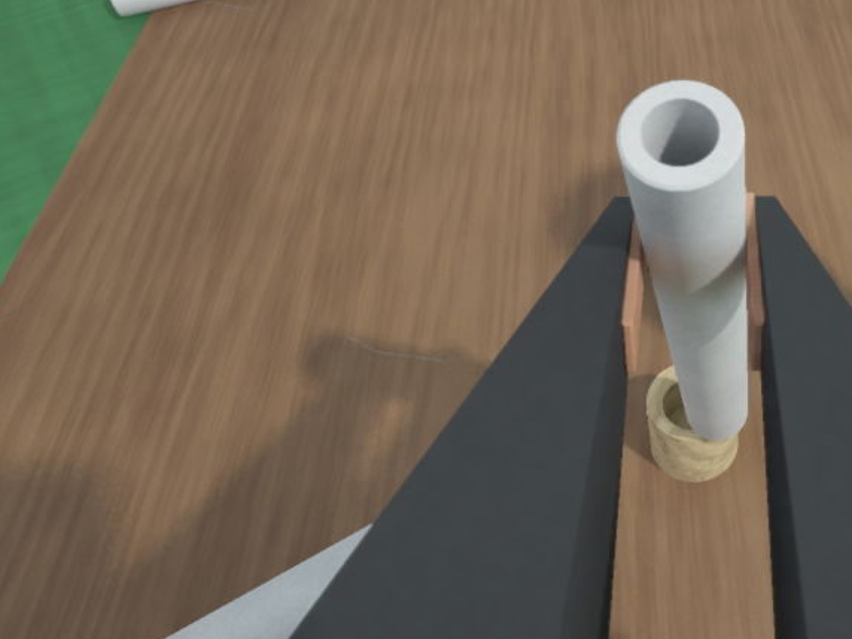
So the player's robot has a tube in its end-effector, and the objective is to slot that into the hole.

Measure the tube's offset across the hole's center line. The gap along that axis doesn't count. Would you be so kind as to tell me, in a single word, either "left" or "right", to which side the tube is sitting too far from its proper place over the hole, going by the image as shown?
right

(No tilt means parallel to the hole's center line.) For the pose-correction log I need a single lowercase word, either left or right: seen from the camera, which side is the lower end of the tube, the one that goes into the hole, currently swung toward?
right

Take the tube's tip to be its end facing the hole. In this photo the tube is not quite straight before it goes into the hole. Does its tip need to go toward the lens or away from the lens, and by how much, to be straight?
Toward the lens, 18.1°

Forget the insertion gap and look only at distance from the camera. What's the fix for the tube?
Move it away from the camera.

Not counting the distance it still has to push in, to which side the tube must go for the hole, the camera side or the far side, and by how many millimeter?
To the far side, 5.5 mm.

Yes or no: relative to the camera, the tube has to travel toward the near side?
No
